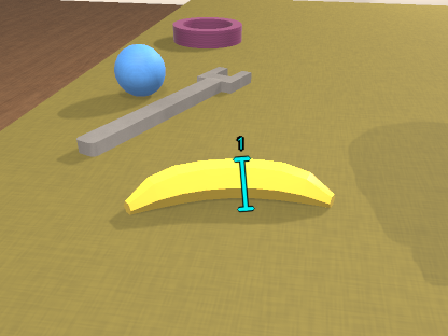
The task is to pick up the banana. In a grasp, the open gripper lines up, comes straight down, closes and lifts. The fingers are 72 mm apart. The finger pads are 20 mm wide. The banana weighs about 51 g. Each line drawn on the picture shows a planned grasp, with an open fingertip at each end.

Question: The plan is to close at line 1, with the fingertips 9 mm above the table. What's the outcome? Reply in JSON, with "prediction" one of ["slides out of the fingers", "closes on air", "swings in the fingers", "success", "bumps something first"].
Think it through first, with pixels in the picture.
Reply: Open fingertips: (241, 159) and (246, 208)
Way in: clear.
The fingers overlap it by 15 mm from their tips.
Width at the pads: 27 mm
Once gripped, the pads press on it head-on.
Weight: about 51 g
Center of mass: (229, 183), 13 mm horizontally from the middle of where it's gripped
The pads can hold that.
Answer: {"prediction": "success"}
